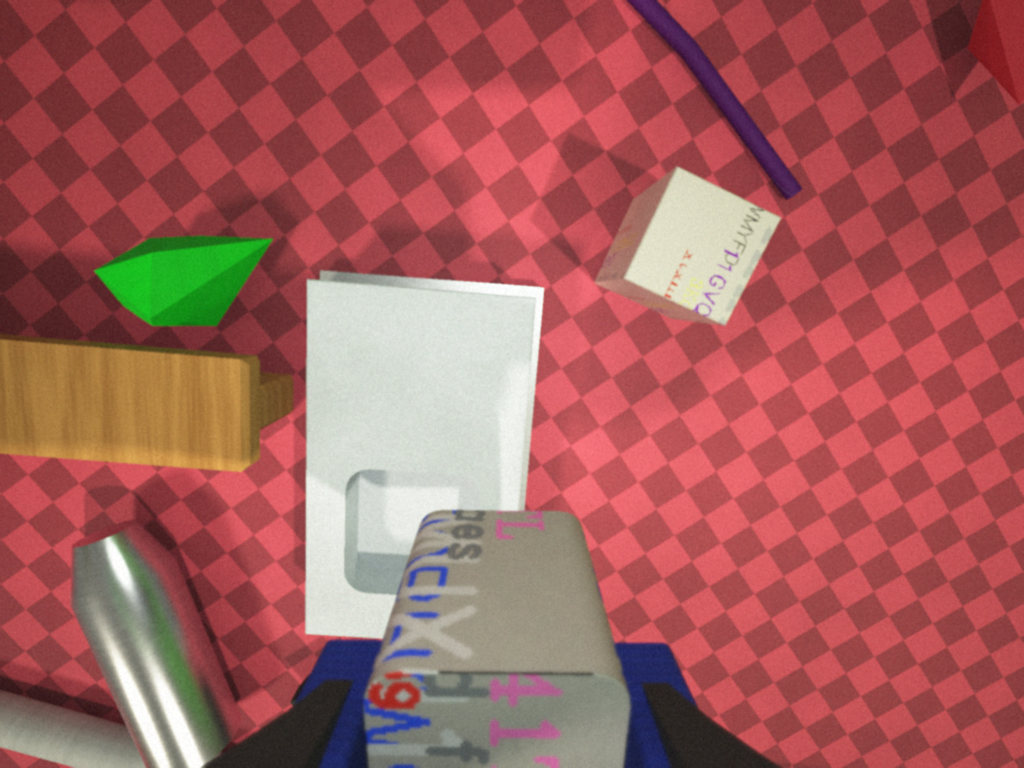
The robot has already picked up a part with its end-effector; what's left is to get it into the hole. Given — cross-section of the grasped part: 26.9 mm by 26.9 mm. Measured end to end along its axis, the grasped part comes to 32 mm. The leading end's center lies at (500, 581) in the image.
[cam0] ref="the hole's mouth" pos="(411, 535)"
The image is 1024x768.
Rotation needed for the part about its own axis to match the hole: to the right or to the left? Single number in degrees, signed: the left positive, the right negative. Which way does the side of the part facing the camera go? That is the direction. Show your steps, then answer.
Across its leading end, its midline runs from (419, 580) to (579, 582)
Matched to the hole, that would run from (419, 577) to (579, 586)
So it's rolled about 3° to the left
=> -3
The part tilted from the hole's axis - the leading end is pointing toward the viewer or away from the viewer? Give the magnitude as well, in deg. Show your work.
If it were straight, the part would be seen about 32° from end-on
It's seen about 37° from end-on
Its tail end leans 37 - 32 = 5° away from the viewer, so its leading end points toward the viewer
=> Toward, 5°
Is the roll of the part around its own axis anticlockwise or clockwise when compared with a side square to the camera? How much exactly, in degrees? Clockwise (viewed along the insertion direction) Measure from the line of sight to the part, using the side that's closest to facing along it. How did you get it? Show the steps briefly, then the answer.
Across its leading end, its midline runs from (419, 580) to (579, 582)
Square to the camera, that would run from (419, 580) to (579, 582)
So it's rolled about 0°
=> 0°
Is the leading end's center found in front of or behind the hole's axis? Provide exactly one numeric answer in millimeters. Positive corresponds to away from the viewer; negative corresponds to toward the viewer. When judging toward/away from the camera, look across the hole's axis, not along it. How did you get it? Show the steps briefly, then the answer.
Leading end at (500, 581), hole at (411, 535)
Gap along the axis ≈ 25.8 mm
Pushed straight in, it lands at (501, 514)
Its miss has a component of 37.8 px toward the viewer
Scale that way ≈ 4.24 px/mm
Offset = 37.8 / 4.24 = 8.9 mm
=> -8.9
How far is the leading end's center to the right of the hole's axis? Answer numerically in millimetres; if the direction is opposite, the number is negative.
18.4
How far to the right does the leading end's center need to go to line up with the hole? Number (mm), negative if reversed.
-18.4
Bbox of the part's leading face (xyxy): [417, 508, 584, 649]
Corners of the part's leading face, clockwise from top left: (417, 508), (584, 511), (575, 649), (421, 647)
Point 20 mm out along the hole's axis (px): (390, 588)
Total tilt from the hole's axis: 5°
